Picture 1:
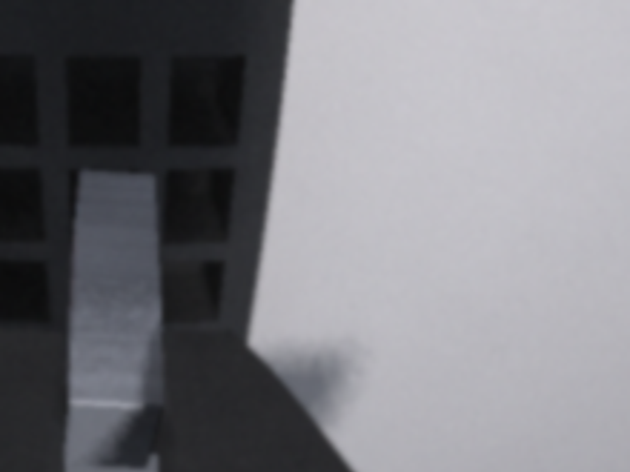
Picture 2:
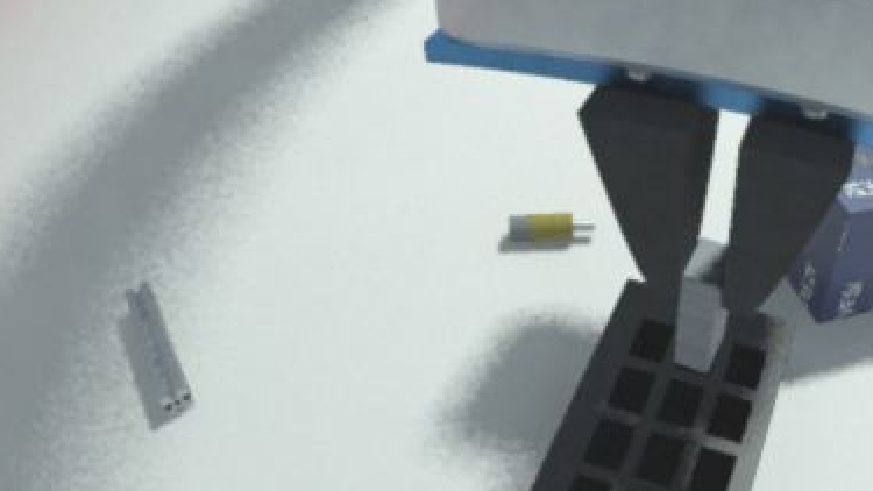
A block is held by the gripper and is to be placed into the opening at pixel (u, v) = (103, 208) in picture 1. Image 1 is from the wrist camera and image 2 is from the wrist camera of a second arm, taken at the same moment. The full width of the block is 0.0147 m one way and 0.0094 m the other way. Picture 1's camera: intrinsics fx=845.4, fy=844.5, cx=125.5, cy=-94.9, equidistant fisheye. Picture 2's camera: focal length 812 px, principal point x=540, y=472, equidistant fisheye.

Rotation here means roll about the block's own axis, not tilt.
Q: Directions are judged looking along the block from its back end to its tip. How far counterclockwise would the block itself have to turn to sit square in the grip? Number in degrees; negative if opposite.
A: 5
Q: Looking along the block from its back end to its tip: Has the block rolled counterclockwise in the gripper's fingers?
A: No
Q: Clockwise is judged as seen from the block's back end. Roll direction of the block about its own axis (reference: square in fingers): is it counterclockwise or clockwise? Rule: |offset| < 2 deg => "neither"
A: Clockwise
